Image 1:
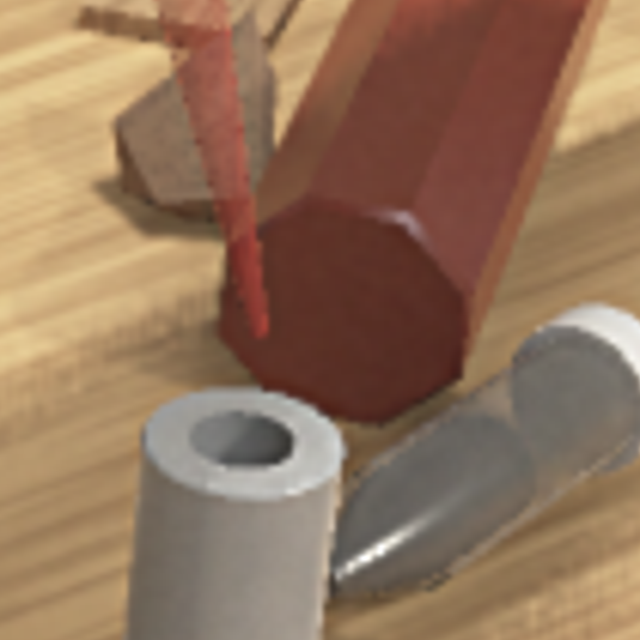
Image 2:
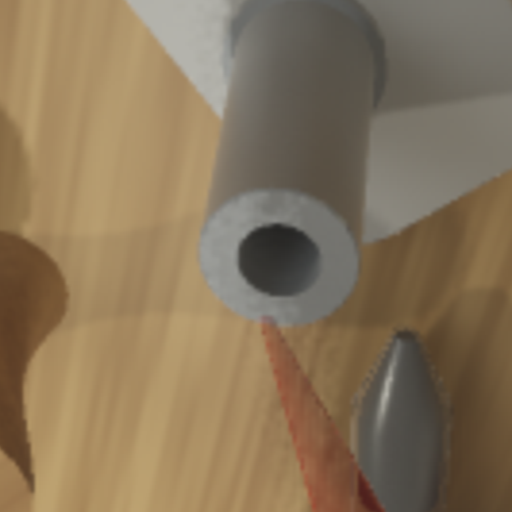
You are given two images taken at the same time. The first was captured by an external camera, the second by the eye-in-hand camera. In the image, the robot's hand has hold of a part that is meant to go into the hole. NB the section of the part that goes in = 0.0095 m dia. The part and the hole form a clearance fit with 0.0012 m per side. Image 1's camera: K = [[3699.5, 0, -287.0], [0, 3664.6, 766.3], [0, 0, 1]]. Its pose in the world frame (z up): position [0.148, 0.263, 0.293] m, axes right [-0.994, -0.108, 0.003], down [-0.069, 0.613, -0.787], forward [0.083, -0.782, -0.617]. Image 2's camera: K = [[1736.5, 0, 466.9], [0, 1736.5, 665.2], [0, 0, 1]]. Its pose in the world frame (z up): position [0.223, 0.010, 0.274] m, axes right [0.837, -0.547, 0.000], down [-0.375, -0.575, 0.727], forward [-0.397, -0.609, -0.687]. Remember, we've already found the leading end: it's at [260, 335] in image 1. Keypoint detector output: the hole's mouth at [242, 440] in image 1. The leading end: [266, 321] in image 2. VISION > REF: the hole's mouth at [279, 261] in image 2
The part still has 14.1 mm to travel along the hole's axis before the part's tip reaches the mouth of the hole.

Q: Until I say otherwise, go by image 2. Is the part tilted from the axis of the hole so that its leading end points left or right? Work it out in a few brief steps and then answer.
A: Leading end at [266, 321]
30 mm back along its center line: [322, 452]
If it were straight, that would be at [246, 465]
The difference has a component of 73.1 px right
At about 8.22 px/mm, that's 73.1 / 8.22 = 8.9 mm
Its tail end leans asin(8.9 / 30) = 17° that way, so its leading end points left
Answer: Left
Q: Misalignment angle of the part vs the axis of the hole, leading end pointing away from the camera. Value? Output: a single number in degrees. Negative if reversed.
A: 5
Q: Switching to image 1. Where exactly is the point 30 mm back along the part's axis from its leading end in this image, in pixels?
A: [207, 81]
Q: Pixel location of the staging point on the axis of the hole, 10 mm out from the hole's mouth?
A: [250, 364]
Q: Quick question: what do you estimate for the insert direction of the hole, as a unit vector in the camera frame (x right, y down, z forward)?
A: [0.00, 0.79, 0.62]
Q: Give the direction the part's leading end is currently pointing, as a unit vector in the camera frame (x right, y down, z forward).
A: [0.25, 0.86, 0.45]
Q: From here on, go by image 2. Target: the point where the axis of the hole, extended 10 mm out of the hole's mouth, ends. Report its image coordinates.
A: [273, 302]
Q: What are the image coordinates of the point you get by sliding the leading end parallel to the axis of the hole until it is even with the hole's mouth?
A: [274, 261]
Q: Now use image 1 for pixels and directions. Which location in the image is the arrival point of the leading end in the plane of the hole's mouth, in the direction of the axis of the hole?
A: [248, 442]
